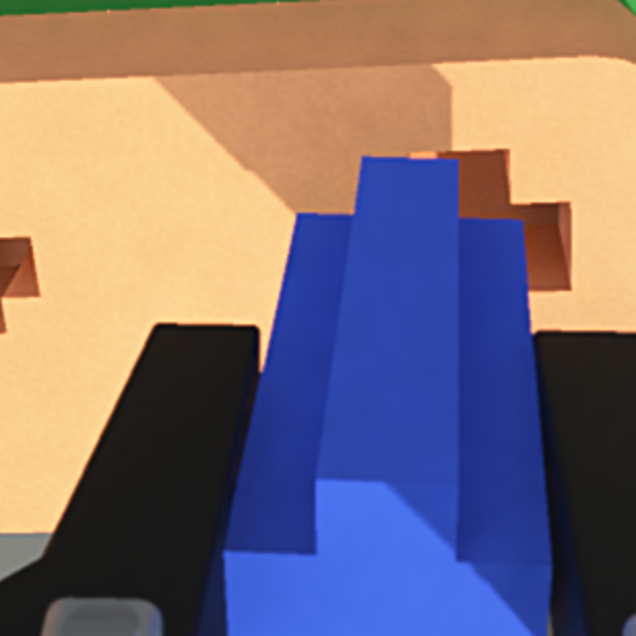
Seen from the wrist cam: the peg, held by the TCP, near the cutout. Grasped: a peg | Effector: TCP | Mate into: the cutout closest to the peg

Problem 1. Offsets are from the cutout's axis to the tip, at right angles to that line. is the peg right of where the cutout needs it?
no

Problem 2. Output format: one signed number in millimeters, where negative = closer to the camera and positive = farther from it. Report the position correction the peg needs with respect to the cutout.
6

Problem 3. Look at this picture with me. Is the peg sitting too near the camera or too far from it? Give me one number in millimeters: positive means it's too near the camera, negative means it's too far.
+6 mm

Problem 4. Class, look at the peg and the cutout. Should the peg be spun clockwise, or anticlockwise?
anticlockwise

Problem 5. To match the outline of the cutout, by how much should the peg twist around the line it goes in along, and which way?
Anticlockwise, 3.9°.

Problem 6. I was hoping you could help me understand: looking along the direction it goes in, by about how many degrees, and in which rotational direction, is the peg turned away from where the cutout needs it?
3.9° clockwise

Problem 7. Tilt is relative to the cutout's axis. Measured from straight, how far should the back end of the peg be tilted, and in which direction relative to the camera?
3.5°, toward the camera

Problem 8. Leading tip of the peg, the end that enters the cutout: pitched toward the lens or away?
Toward the lens
